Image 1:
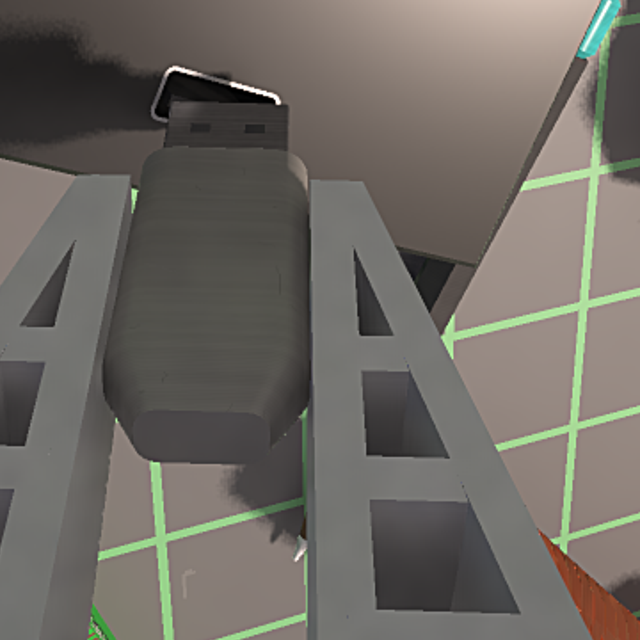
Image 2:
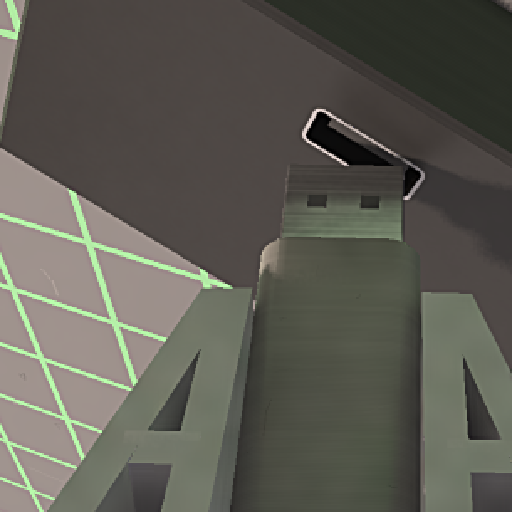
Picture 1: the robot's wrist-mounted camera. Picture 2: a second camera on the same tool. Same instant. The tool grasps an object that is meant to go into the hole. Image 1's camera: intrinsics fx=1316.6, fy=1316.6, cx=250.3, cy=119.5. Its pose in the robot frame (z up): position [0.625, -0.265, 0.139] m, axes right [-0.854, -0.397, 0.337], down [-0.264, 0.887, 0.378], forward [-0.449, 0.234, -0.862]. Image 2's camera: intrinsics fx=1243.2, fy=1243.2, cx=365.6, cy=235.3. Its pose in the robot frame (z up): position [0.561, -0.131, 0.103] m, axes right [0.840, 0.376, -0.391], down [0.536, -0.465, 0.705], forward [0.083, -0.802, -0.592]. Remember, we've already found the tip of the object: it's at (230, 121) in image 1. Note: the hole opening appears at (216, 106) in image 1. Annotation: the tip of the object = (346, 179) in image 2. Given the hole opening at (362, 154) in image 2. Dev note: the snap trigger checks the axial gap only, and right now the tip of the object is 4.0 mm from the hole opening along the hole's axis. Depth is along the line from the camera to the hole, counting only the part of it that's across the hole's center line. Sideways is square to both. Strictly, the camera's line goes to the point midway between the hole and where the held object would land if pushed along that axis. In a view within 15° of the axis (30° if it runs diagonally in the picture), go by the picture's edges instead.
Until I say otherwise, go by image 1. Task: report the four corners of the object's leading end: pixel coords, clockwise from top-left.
(170, 100), (289, 103), (288, 142), (171, 139)
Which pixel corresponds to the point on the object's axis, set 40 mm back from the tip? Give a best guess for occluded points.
(207, 371)
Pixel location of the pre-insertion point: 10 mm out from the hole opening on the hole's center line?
(248, 144)
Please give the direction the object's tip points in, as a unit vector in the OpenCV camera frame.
[0.03, -0.47, 0.88]
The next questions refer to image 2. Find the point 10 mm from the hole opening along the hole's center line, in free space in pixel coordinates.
(324, 220)
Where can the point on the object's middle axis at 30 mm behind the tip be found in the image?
(331, 413)
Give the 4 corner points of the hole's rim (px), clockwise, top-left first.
(319, 109), (423, 173), (404, 198), (303, 136)
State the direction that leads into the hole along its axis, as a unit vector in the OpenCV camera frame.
[0.39, -0.70, 0.59]
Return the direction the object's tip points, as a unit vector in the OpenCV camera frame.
[0.03, -0.71, 0.70]
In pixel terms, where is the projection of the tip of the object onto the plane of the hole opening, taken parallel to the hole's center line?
(361, 154)
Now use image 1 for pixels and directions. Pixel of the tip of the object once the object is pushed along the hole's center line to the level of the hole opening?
(217, 106)
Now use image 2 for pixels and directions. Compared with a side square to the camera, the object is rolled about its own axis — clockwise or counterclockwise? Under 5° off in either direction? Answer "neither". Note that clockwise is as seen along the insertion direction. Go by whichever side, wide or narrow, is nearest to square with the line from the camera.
neither
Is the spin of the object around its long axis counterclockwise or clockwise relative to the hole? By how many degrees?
counterclockwise, 23°
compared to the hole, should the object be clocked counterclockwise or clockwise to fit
clockwise
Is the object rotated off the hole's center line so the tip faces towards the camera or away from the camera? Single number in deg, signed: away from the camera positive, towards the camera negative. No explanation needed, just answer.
12
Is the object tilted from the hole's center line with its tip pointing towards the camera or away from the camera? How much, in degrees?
away, 12°
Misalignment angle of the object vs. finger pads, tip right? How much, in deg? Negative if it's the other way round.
0
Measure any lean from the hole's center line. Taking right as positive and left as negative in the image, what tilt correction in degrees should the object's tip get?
18°
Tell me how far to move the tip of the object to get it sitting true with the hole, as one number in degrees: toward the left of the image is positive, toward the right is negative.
-18°
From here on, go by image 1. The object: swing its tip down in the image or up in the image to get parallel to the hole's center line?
down
